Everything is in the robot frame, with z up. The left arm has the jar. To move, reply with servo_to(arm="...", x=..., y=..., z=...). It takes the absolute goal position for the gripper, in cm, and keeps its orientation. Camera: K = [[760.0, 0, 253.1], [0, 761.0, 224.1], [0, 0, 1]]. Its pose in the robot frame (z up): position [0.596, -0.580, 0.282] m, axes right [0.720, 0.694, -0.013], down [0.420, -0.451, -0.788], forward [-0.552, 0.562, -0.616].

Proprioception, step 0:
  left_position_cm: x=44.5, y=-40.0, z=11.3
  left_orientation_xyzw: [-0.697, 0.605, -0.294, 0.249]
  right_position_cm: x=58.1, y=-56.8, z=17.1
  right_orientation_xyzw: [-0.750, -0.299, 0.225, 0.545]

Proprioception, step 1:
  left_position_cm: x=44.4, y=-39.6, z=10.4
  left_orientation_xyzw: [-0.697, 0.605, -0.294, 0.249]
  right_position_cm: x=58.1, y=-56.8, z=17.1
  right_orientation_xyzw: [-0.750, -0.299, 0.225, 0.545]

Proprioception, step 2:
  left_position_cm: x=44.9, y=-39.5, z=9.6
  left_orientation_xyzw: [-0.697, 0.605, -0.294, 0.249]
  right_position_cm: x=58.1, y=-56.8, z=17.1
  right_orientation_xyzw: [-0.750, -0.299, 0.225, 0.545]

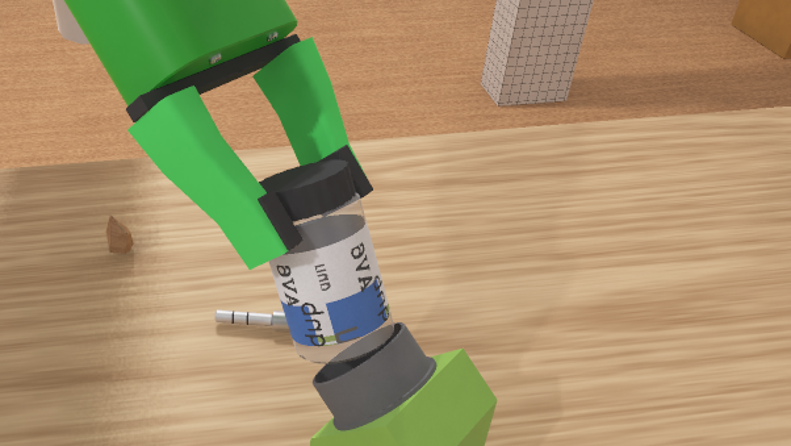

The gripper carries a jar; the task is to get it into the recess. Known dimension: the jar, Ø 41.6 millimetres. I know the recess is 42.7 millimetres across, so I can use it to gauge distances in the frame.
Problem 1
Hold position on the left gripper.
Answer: servo_to(arm="left", x=44.9, y=-39.5, z=9.6)
